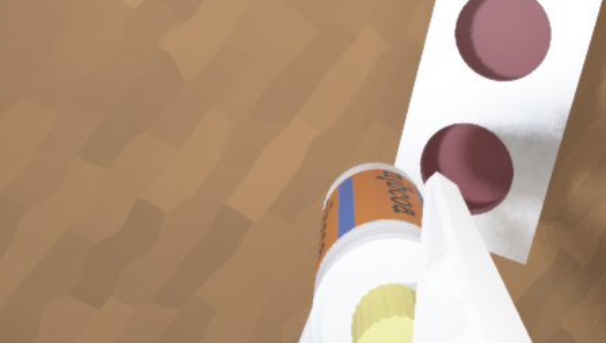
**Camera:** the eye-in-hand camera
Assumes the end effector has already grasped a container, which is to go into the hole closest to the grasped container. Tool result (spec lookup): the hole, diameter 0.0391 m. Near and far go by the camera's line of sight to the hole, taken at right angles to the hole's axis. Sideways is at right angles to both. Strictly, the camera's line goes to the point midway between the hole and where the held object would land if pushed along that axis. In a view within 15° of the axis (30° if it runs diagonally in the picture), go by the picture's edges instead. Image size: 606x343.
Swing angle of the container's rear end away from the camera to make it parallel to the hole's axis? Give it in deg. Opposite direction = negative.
12
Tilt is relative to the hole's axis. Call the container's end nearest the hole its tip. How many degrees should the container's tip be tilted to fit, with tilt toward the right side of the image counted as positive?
15°
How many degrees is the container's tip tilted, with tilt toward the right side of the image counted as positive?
-15°
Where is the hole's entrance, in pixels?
(465, 169)
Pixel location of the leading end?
(373, 210)
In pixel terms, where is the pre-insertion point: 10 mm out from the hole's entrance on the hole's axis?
(462, 176)
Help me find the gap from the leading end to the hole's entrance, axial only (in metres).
0.074 m
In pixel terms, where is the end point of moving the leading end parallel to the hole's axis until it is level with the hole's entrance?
(423, 144)
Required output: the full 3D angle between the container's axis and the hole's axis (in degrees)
20 deg
